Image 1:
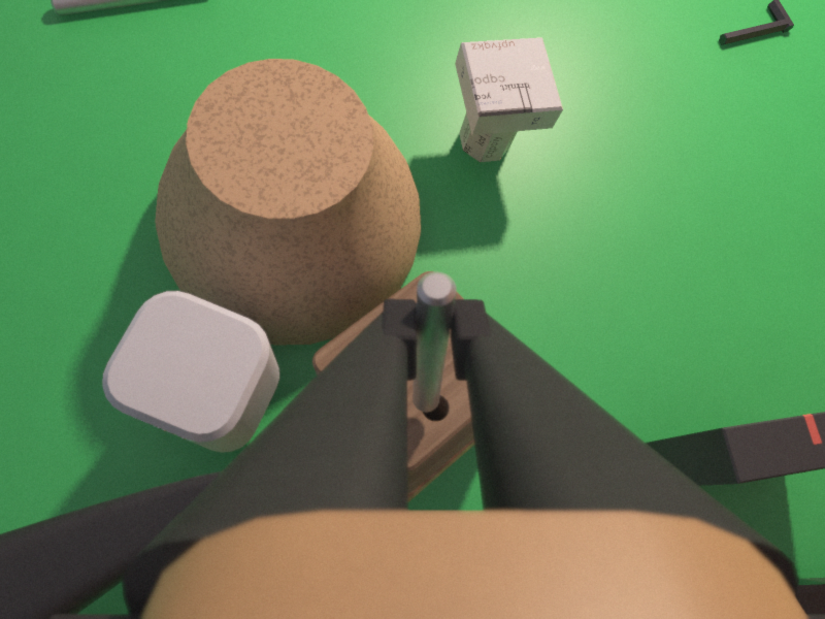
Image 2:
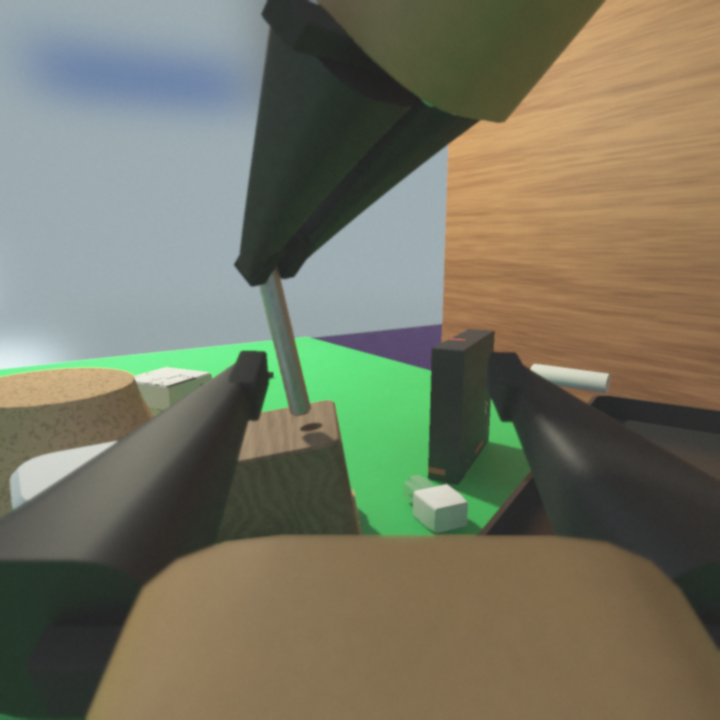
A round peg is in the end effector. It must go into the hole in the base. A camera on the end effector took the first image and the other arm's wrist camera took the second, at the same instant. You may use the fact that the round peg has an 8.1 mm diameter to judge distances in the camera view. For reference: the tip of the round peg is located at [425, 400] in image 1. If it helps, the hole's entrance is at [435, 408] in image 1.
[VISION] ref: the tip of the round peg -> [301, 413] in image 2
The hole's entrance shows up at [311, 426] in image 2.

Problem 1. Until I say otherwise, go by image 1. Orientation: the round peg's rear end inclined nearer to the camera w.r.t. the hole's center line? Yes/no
no
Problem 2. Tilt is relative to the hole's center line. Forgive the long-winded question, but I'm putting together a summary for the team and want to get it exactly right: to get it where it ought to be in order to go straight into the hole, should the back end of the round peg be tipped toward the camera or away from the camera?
Toward
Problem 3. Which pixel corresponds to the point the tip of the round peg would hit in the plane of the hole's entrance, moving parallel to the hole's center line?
[425, 406]
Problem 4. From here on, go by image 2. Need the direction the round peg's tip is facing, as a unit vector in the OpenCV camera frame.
[0.21, 0.96, 0.19]
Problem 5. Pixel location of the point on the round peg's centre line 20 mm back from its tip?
[288, 361]
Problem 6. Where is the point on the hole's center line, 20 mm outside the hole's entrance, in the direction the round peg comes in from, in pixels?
[301, 375]
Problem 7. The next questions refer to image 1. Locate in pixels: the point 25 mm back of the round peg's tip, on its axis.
[428, 369]
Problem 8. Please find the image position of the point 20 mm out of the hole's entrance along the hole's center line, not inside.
[438, 388]
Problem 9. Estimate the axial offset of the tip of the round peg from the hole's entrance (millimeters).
6.5
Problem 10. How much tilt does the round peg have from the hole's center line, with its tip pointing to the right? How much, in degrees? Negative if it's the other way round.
1
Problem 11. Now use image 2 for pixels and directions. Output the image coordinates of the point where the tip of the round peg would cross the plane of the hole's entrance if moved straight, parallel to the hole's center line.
[304, 430]
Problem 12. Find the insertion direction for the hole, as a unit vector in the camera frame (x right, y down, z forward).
[0.17, 0.96, 0.22]
